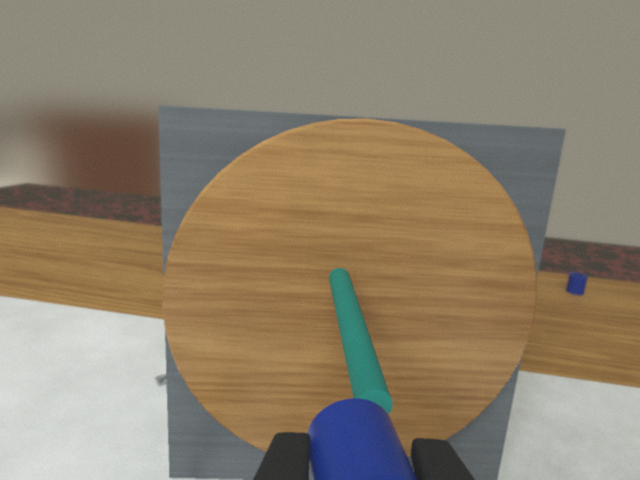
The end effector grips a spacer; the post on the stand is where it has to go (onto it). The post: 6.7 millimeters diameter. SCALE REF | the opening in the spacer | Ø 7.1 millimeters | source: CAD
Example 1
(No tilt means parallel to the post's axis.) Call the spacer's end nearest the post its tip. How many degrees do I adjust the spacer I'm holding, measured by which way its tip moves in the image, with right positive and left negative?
4.6°
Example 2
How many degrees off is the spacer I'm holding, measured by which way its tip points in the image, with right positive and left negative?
-4.6°
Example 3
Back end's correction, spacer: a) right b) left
b
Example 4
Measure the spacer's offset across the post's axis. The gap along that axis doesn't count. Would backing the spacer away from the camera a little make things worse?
No
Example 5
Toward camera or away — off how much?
3.3 mm toward the camera.
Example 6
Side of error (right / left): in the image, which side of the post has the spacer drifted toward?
Left
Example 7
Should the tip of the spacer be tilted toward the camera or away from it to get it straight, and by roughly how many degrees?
Away from the camera, 2.4°
